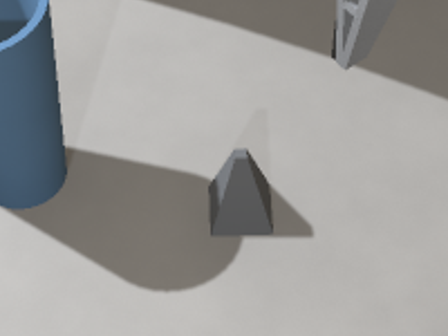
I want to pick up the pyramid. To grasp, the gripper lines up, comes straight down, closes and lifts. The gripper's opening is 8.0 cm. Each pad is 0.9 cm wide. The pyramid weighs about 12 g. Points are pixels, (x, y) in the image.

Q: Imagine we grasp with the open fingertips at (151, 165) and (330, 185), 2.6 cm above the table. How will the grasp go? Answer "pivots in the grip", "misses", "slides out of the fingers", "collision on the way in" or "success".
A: success
